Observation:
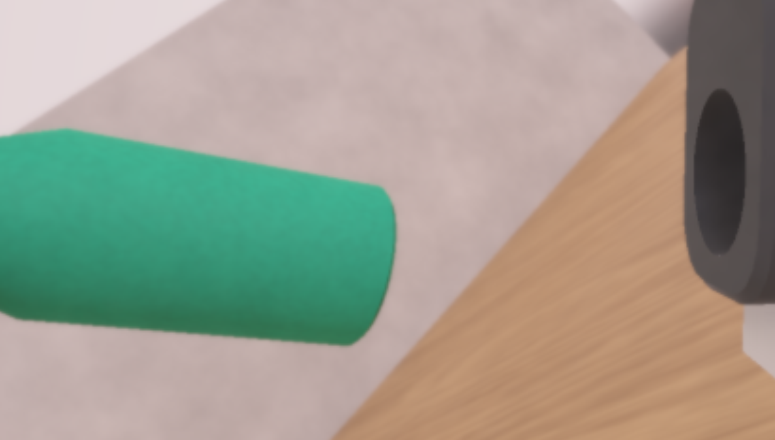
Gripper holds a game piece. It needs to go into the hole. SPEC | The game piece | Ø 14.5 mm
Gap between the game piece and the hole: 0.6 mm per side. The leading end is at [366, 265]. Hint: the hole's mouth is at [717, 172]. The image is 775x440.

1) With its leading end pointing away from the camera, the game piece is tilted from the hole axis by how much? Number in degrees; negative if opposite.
19

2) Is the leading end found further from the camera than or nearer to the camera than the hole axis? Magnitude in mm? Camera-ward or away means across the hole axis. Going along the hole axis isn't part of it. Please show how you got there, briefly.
Leading end at [366, 265], hole at [717, 172]
Gap along the axis ≈ 30.5 mm
Pushed straight in, it lands at [691, 257]
Its miss has a component of 27.1 px further from the camera
Scale that way ≈ 3.04 px/mm
Offset = 27.1 / 3.04 = 8.9 mm
Final answer: Further, 8.9 mm

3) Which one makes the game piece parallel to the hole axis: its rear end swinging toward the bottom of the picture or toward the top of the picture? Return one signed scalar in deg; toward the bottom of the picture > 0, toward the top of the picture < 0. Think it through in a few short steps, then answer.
Leading end at [366, 265]
20 mm back along its center line: [104, 230]
If it were straight, that would be at [103, 272]
The difference has a component of 43.4 px toward the top of the picture
At about 12.55 px/mm, that's 43.4 / 12.55 = 3.5 mm
Its rear end leans asin(3.5 / 20) = 10° that way, so its leading end points toward the bottom of the picture
Final answer: 10

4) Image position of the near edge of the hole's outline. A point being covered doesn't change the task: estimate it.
[745, 168]

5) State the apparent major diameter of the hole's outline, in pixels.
168 px

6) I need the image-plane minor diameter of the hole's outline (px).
52 px

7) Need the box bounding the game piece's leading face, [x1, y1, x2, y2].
[337, 191, 396, 340]

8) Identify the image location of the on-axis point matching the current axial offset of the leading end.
[366, 169]
